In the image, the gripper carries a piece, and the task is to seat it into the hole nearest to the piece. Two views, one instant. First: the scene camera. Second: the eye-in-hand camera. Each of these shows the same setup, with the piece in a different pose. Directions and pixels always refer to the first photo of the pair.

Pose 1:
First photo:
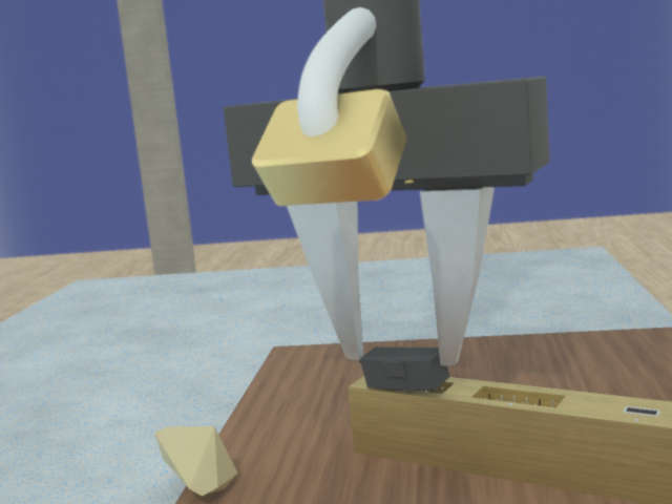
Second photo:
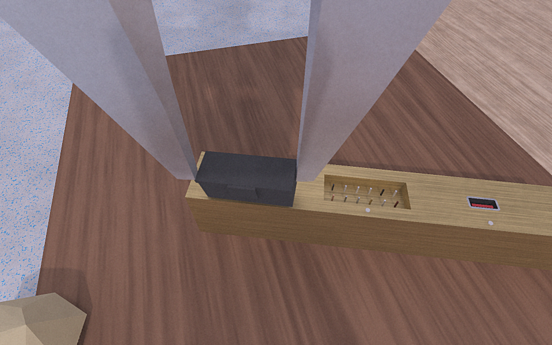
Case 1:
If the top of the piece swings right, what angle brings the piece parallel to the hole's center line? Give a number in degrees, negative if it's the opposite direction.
9
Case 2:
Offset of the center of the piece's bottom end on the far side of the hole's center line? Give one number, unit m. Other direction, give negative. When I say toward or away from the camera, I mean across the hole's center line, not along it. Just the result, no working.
-0.0067
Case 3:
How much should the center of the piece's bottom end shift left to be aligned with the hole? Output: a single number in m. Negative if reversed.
-0.0018

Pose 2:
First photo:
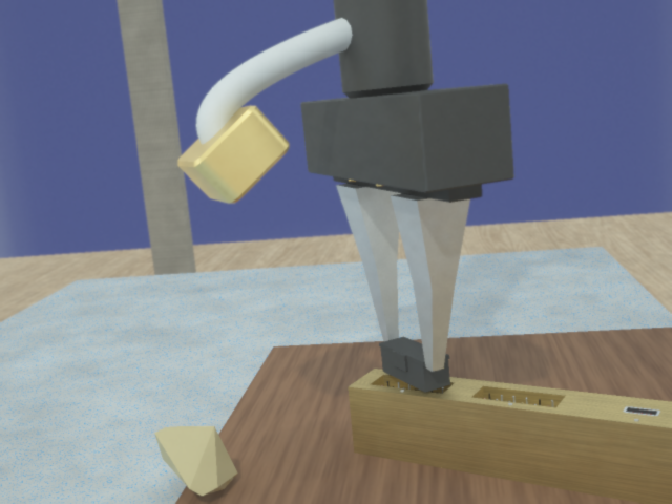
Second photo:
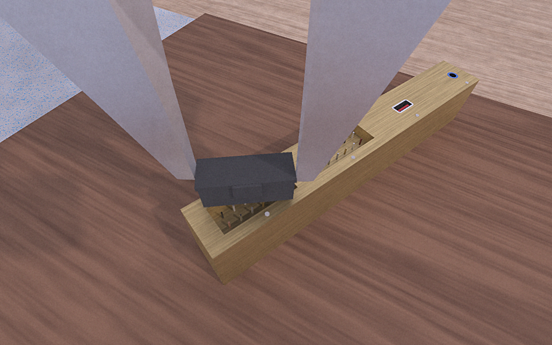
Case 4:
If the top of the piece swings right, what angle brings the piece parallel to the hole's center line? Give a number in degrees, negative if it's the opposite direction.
1
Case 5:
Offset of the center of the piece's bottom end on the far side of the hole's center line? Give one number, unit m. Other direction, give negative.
0.0037
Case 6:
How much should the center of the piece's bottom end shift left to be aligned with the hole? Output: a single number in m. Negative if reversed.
0.0020

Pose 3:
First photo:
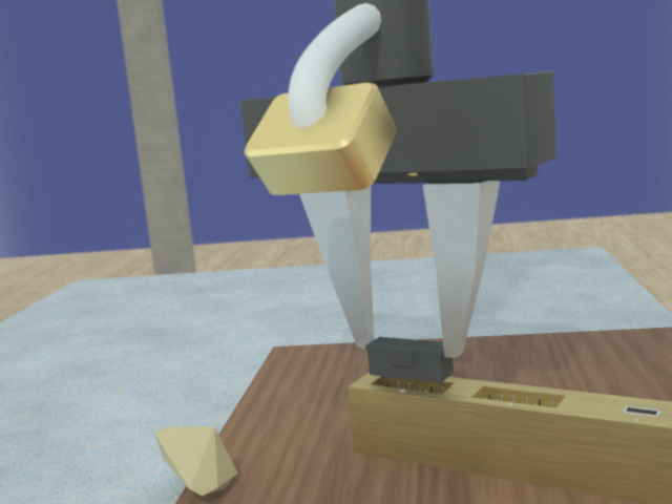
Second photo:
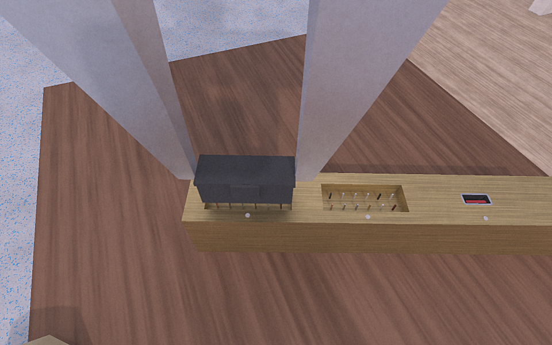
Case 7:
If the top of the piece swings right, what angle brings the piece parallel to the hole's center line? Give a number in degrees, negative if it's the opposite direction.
0
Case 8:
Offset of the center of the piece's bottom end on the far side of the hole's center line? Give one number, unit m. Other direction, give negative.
0.0000
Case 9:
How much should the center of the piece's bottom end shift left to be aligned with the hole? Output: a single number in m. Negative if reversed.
0.0000
